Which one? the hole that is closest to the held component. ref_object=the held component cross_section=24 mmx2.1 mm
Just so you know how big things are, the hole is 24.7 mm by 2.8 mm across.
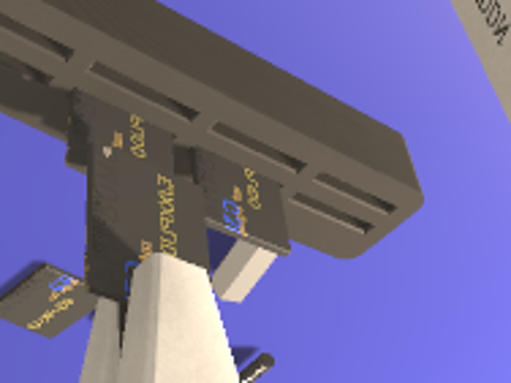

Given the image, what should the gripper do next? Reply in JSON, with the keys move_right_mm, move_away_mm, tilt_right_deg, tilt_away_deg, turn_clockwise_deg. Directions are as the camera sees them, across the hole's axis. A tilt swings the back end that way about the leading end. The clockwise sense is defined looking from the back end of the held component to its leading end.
{"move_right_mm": 0.1, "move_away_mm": 0.1, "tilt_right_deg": 0, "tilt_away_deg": 0, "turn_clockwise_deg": 0}

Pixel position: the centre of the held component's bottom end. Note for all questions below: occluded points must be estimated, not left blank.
[146, 166]

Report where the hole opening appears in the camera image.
[144, 93]

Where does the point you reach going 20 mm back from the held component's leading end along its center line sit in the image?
[149, 252]

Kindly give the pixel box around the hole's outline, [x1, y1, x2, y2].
[88, 62, 197, 121]

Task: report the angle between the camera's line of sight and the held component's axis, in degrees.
47.0°

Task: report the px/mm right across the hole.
5.0

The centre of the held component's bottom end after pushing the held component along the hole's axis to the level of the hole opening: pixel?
[143, 92]
